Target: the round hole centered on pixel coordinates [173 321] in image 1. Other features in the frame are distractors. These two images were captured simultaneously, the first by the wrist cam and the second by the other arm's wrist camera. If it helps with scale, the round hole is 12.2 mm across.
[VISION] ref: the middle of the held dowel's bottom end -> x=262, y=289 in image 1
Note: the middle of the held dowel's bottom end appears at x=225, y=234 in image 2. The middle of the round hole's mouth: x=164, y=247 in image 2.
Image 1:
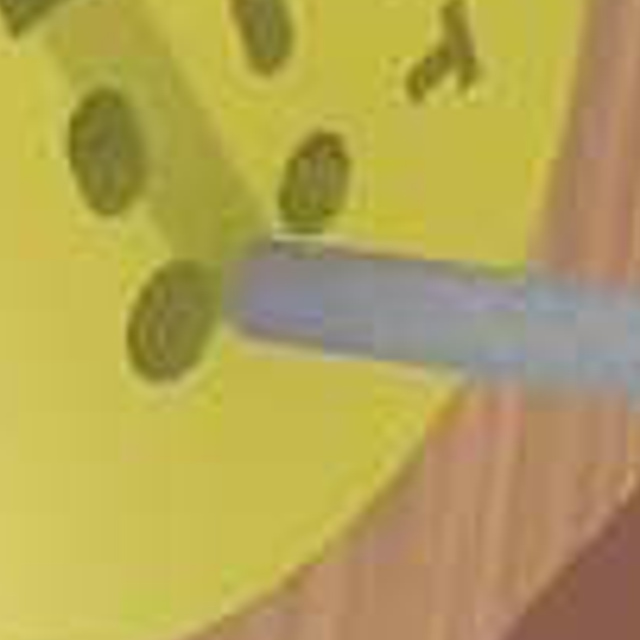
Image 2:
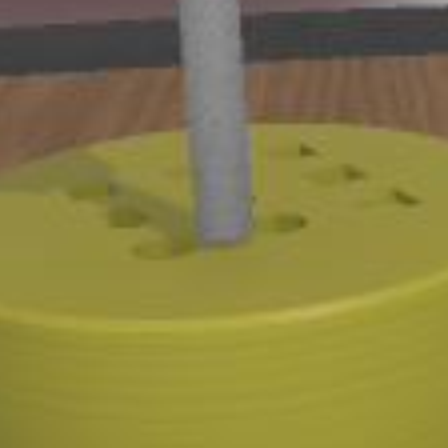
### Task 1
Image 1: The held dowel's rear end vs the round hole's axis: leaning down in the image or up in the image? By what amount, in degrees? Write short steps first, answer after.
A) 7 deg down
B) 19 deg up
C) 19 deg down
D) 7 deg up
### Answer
Leading end at x=262, y=289
30 mm back along its center line: x=505, y=324
If it were straight, that would be at x=506, y=370
The difference has a component of 43.2 px up in the image
At about 11.0 px/mm, that's 43.2 / 11.0 = 3.9 mm
Its rear end leans asin(3.9 / 30) = 7° that way, so its leading end points down in the image
Answer: D
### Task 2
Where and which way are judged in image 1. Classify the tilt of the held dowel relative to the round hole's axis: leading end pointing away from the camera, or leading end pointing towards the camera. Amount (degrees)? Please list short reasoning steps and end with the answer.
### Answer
Leading end at x=262, y=289
30 mm back along its center line: x=505, y=324
If it were straight, that would be at x=506, y=370
The difference has a component of 13.1 px towards the camera
At about 5.74 px/mm, that's 13.1 / 5.74 = 2.3 mm
Its rear end leans asin(2.3 / 30) = 4° that way, so its leading end points away from the camera
Answer: Away, 4 deg
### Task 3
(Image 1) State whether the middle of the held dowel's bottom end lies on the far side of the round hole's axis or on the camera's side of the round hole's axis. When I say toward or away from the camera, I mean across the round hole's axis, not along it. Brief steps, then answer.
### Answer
Image 1: leading end at x=262, y=289, round hole at x=173, y=321
Image 2: leading end at x=225, y=234, round hole at x=164, y=247
Let g be the gap along the axis, d the offset away from image 1's camera, and s the offset downward in image 1
s ≈ -5.7 mm
In image 1 it looks 7.0 mm out along the axis: 0.76 g + 0.65 d + 0.01 s = 7.0
In image 2 it looks 1.3 mm out along the axis: 0.95 g - 0.18 d - 0.27 s = 1.3
Solving: g = 1.5 mm, d = 9.1 mm
Answer: Far side
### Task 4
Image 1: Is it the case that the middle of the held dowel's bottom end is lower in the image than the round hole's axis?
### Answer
No
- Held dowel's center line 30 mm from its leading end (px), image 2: x=212, y=64
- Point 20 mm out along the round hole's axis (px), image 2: x=154, y=138
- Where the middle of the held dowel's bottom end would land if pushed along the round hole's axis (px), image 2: x=225, y=242
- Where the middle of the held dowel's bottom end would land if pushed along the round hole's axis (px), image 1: x=251, y=286
